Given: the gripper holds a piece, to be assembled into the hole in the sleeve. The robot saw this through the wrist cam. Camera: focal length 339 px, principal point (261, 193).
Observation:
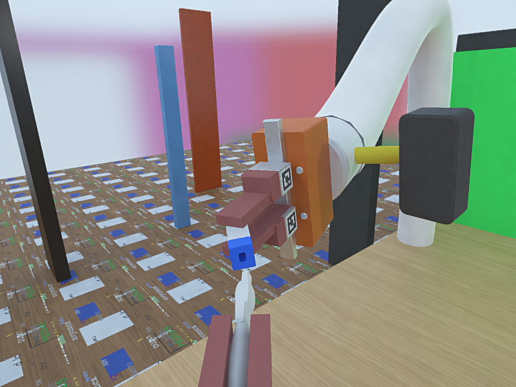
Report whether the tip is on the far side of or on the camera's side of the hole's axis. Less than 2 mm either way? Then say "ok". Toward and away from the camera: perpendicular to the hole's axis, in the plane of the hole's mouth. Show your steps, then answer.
Tip at (246, 274), hole at (242, 257)
Gap along the axis ≈ 21.9 mm
Pushed straight in, it lands at (242, 249)
Its miss has a component of 8.3 px towards the camera
Scale that way ≈ 1.77 px/mm
Offset = 8.3 / 1.77 = 4.7 mm
Answer: Camera's side
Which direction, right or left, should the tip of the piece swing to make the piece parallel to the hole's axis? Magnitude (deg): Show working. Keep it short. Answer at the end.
Tip at (246, 274)
50 mm back along its center line: (239, 376)
If it were straight, that would be at (265, 372)
The difference has a component of 26.8 px left
At about 3.45 px/mm, that's 26.8 / 3.45 = 7.8 mm
Its tail end leans asin(7.8 / 50) = 9° that way, so its tip points right
Answer: Left, 9 degrees
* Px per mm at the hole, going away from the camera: 1.7
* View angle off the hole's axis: 32 degrees
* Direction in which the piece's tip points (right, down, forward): [0.01, -0.37, 0.93]
